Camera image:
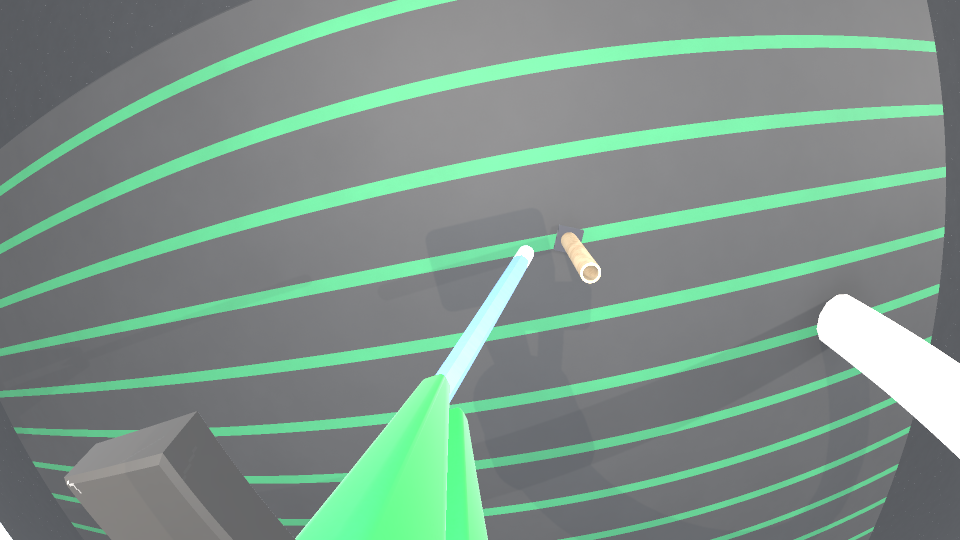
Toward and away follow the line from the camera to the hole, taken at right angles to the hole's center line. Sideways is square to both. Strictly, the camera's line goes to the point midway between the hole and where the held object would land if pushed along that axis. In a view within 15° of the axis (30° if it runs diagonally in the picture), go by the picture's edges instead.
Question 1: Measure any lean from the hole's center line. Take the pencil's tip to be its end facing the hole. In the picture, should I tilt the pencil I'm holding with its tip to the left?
Yes
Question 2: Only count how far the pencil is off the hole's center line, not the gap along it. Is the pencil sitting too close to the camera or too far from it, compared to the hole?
Too close
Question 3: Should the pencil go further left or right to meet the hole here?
right
